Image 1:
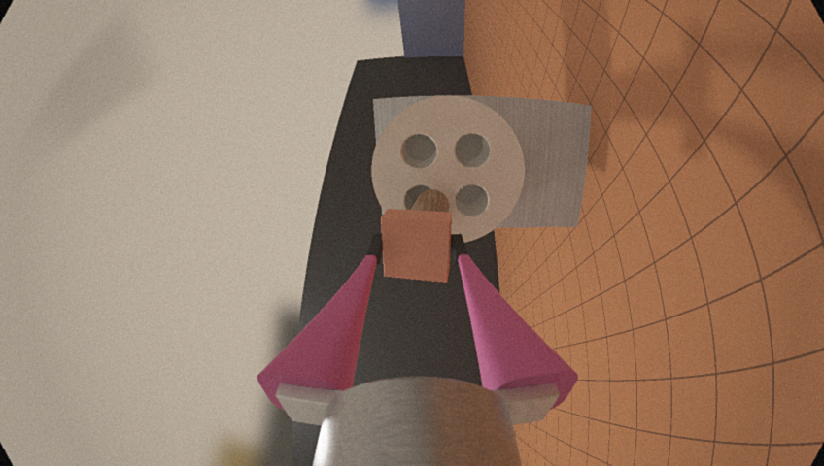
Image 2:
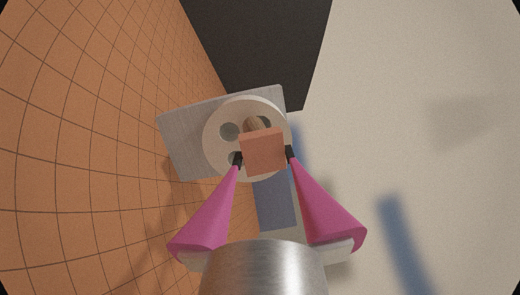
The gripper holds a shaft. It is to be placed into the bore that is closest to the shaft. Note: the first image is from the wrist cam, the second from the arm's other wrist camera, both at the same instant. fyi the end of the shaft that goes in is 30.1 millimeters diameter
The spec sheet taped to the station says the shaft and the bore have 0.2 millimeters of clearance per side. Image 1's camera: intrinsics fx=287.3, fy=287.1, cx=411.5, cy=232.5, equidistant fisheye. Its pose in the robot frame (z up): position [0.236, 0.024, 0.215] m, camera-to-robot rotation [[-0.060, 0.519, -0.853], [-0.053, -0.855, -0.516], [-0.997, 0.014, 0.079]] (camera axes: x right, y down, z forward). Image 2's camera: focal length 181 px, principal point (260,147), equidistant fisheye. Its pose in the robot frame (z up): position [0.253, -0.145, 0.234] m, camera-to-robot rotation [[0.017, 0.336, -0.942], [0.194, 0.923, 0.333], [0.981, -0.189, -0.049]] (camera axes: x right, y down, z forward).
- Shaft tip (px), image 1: (432,205)
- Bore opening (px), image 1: (421,201)
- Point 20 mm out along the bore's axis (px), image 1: (420,209)
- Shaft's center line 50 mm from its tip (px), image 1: (424,226)
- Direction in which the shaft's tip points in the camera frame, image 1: [0.19, -0.40, 0.90]
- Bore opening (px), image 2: (260,126)
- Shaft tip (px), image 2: (252,126)
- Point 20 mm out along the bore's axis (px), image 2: (261,131)
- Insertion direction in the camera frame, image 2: [-0.04, -0.43, 0.90]
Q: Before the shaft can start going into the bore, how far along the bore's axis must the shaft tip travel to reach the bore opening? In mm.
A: Hard to tell from this far: roughly 0 to 11 mm. A closer look would help.
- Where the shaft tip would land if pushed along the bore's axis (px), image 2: (252,125)
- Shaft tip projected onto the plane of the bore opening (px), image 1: (432,204)
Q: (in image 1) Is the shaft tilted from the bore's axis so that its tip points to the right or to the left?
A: Right
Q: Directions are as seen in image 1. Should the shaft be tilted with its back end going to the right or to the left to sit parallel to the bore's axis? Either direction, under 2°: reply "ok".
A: Right
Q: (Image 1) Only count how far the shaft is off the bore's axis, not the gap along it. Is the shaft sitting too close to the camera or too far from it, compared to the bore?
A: Too far
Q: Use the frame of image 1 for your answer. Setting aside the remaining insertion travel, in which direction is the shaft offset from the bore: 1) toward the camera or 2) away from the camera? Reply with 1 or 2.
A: 2
